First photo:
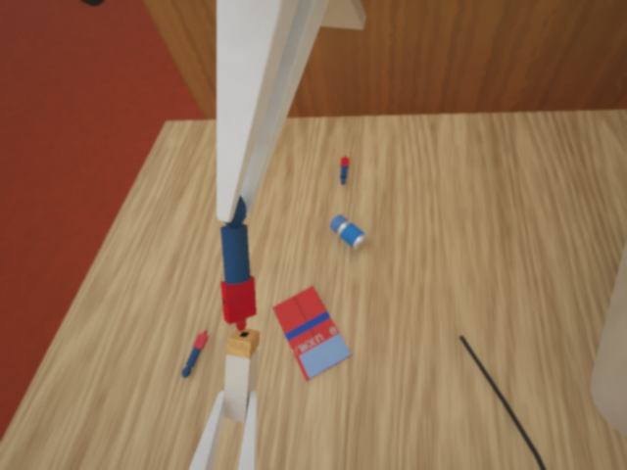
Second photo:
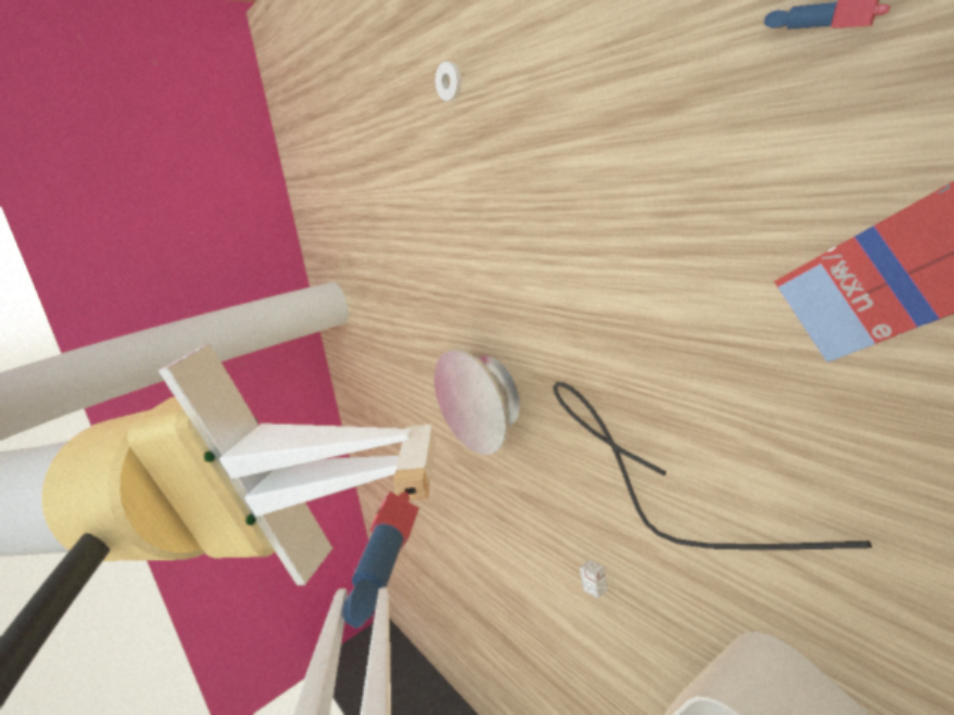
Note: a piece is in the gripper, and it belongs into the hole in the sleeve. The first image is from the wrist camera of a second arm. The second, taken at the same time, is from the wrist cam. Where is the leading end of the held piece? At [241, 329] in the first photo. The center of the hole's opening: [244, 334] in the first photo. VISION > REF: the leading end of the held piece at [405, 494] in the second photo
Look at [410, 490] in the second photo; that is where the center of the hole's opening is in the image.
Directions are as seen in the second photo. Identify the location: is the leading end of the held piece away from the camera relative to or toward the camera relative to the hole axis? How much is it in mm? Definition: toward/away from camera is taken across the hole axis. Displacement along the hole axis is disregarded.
Toward, 0.3 mm
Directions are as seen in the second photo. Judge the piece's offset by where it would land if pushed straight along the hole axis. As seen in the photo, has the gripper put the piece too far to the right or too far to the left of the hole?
It has put it too far to the left.
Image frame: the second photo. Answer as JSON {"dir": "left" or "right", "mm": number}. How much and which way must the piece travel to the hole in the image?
{"dir": "right", "mm": 1.4}
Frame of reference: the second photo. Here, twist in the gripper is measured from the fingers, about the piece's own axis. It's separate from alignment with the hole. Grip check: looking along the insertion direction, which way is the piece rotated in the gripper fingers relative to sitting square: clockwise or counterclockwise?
Clockwise
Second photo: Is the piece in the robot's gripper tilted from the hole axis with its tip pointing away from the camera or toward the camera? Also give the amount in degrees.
Away, 3 degrees
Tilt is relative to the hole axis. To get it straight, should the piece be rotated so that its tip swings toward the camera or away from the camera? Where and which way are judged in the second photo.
Toward the camera
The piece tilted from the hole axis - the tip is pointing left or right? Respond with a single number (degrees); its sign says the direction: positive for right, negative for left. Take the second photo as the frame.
7
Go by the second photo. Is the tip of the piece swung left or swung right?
It's swung right.
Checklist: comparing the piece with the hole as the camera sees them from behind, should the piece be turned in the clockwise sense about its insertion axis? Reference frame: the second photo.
No
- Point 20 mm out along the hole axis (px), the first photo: [247, 283]
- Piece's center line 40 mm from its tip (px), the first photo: [233, 222]
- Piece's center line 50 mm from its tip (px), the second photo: [353, 621]
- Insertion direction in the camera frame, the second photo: [0.01, -0.43, 0.90]
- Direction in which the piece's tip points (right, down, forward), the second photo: [0.12, -0.36, 0.93]
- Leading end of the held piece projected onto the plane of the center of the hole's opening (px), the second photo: [406, 489]
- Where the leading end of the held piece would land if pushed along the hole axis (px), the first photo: [241, 335]
